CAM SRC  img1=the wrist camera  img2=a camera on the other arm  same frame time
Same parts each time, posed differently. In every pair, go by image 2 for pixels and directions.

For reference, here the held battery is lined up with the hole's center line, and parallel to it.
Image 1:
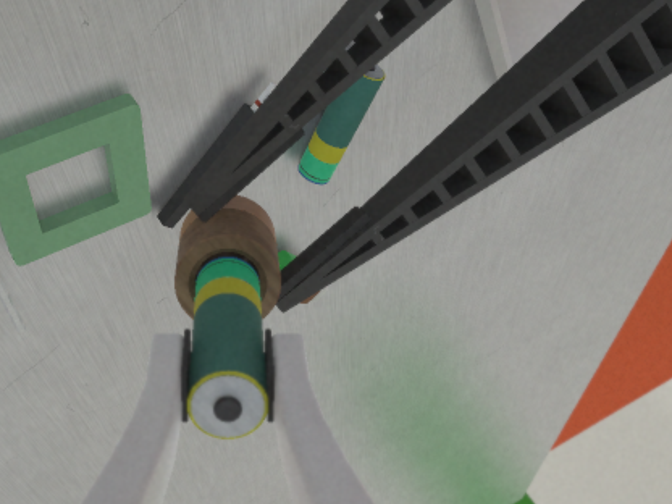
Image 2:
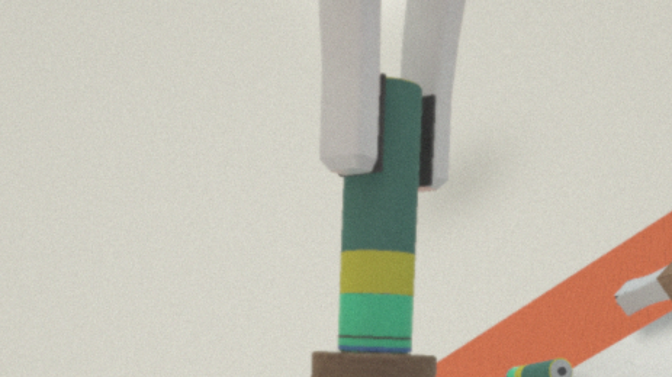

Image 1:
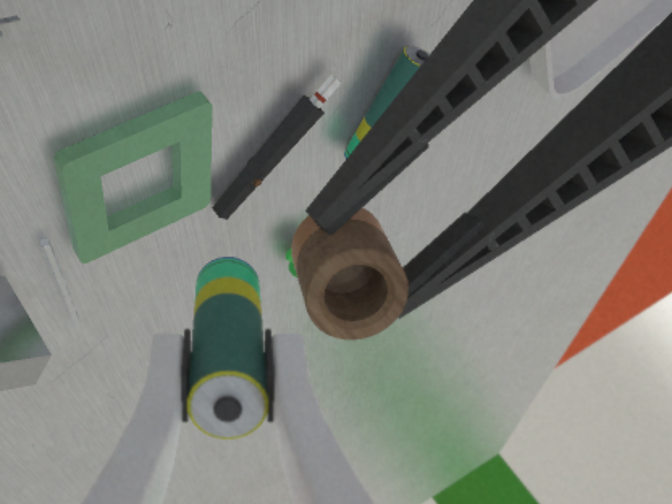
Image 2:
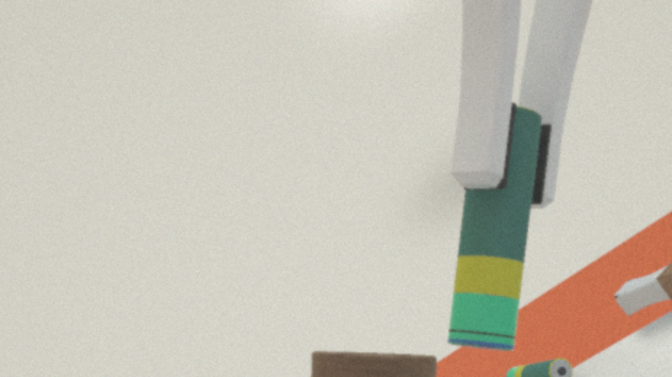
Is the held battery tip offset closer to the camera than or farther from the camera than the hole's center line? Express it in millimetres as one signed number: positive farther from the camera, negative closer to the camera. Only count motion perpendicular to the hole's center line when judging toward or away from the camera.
22
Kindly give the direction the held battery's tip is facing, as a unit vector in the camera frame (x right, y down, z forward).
[-0.11, 0.99, 0.04]

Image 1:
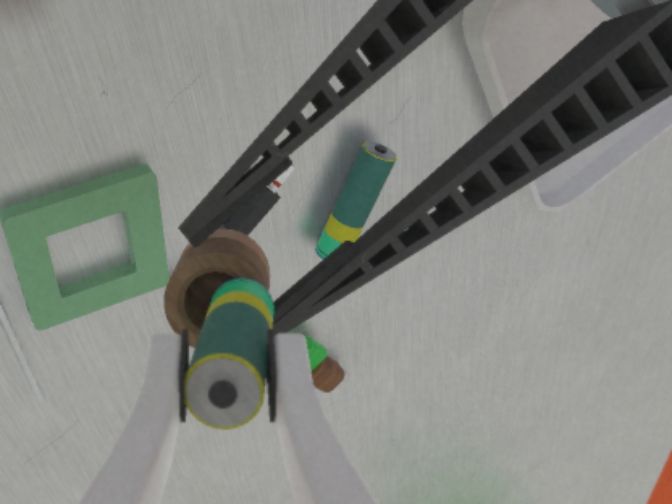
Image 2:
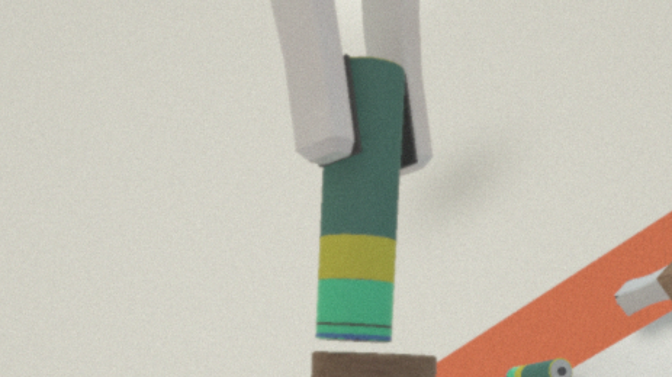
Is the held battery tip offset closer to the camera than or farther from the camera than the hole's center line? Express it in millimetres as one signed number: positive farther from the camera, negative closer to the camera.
-5
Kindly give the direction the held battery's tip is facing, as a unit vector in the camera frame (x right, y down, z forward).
[-0.05, 1.00, 0.05]

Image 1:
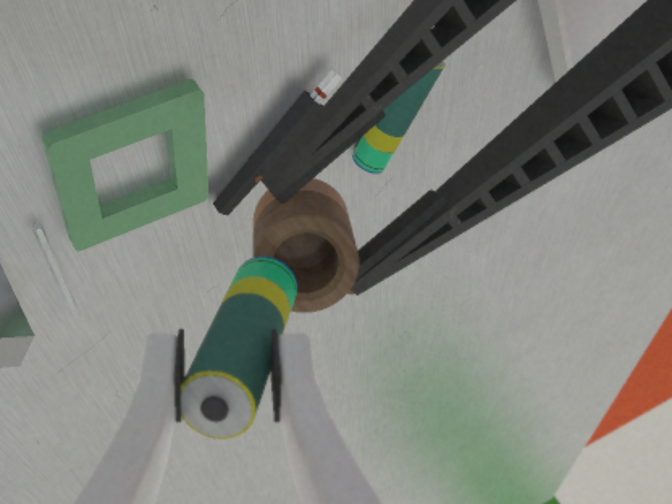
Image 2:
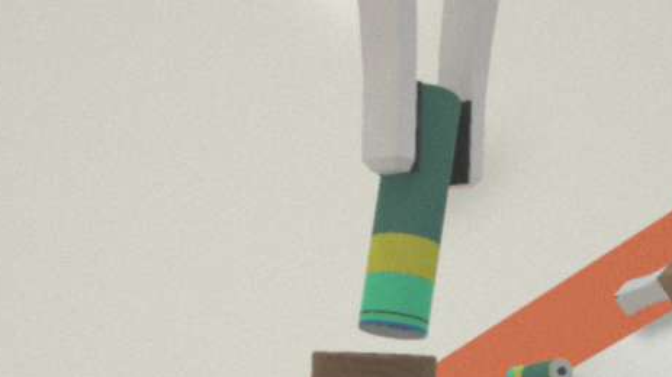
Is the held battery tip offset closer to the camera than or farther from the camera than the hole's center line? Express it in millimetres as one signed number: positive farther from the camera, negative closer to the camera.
9
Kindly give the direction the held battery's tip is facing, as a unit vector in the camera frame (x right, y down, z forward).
[-0.15, 0.99, -0.09]

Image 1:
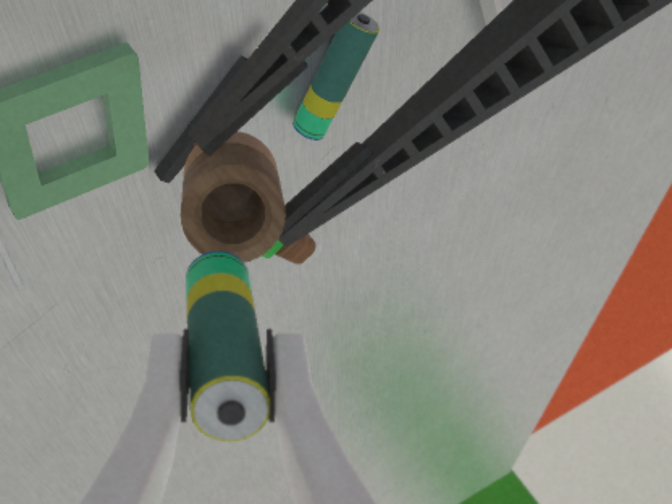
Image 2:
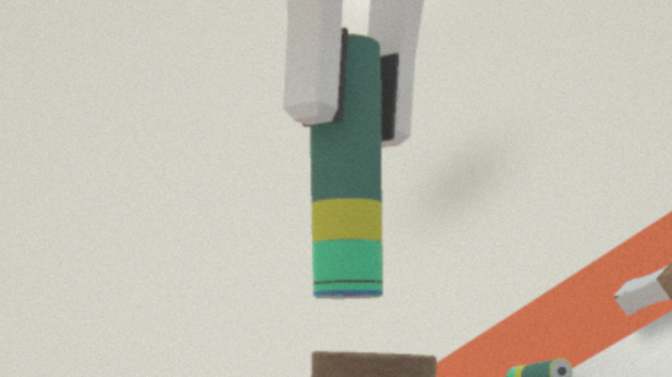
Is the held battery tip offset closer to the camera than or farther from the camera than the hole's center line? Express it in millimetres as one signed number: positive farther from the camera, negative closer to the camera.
10
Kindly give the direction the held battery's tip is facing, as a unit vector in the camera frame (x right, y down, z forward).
[0.02, 1.00, 0.07]
